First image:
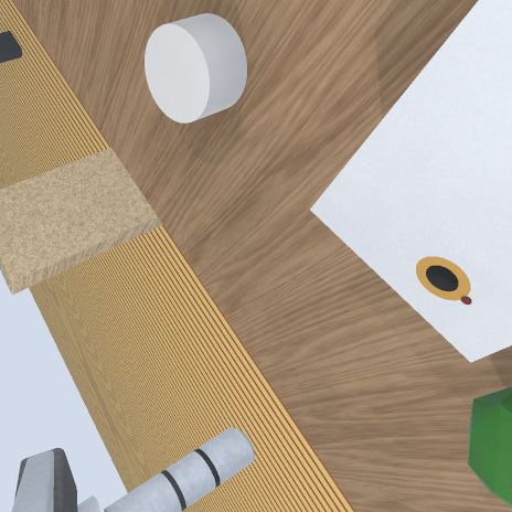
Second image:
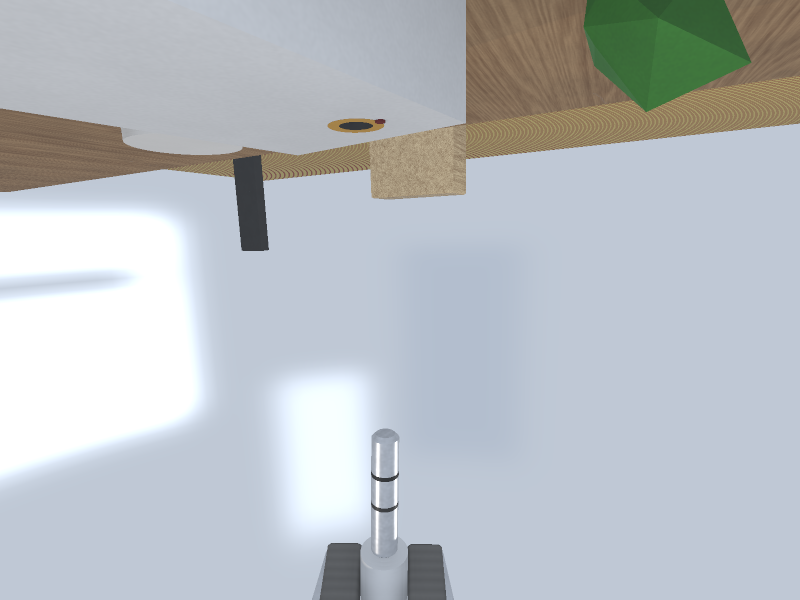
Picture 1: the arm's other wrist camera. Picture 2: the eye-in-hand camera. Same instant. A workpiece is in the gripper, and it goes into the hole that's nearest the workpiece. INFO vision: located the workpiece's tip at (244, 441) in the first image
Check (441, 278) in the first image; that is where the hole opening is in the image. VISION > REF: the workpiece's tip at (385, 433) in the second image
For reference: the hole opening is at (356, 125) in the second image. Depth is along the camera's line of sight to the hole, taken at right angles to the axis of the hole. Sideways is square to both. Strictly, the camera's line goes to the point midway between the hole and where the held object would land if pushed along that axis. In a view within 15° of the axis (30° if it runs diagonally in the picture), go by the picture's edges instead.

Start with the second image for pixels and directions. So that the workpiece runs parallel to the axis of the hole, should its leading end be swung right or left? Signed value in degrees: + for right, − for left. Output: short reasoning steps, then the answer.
Leading end at (385, 433)
30 mm back along its center line: (384, 550)
If it were straight, that would be at (389, 549)
The difference has a component of 5.4 px left
At about 4.2 px/mm, that's 5.4 / 4.2 = 1.3 mm
Its tail end leans asin(1.3 / 30) = 2° that way, so its leading end points right
Final answer: -2
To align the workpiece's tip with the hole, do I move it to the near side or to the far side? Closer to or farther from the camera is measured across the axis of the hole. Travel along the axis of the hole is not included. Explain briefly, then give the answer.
The second image: leading end at (385, 433), hole at (356, 125)
The first image: leading end at (244, 441), hole at (441, 278)
Let g be the gap along the axis, d the offset away from the second image's camera, and s the offset to the right in the second image
s ≈ 3.6 mm
In the second image it looks 63.9 mm out along the axis: 0.97 g + 0.23 d = 63.9
In the first image it looks 3.4 mm across the axis (down is positive): -0.65 d + 0.76 s = 3.4
Solving: g = 66.1 mm, d = -1.0 mm
Final answer: far side
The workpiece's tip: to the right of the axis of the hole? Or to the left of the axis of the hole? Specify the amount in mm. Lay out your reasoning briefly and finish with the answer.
Leading end at (385, 433), hole at (356, 125)
Gap along the axis ≈ 65.9 mm
Pushed straight in, it lands at (373, 124)
Its miss has a component of 18.0 px right
Scale that way ≈ 5.05 px/mm
Offset = 18.0 / 5.05 = 3.6 mm
Final answer: right, 3.6 mm
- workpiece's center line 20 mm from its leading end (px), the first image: (158, 500)
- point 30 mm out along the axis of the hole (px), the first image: (359, 335)
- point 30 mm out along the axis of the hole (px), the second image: (362, 275)
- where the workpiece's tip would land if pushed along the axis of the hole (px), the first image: (451, 292)
